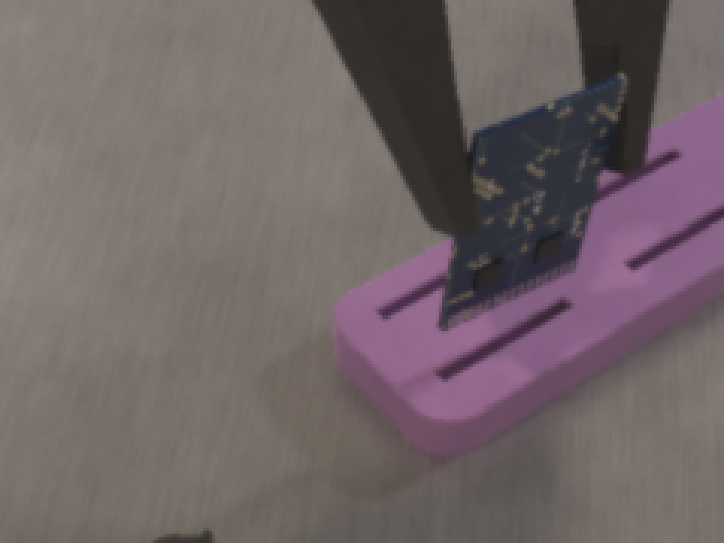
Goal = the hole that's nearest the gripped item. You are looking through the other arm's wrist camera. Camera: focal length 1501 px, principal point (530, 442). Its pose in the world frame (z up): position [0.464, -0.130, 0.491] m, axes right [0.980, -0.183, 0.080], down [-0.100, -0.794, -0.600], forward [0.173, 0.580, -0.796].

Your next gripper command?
Tilt the gripped item's back end 4.8 degrees to the left and 2.3 degrees further from the camera, pivoting on its lower end. Turn it 3.7 degrees anticlockwise, as seen from its back end. Move the gripped item 1.1 mm nearer to the camera. Then slide it straight in.
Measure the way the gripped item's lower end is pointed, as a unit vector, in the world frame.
[-0.07, 0.06, -1.00]
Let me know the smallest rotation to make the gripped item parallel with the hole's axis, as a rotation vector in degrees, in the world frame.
[-3, -4, 0]
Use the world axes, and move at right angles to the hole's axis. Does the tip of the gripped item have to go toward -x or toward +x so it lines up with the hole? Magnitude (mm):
+x, 0.1 mm
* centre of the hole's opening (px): (505, 338)
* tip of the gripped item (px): (507, 298)
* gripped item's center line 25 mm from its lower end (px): (528, 209)
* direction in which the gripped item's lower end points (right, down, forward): [-0.16, 0.56, 0.81]
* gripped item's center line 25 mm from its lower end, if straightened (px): (516, 203)
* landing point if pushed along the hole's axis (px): (503, 333)
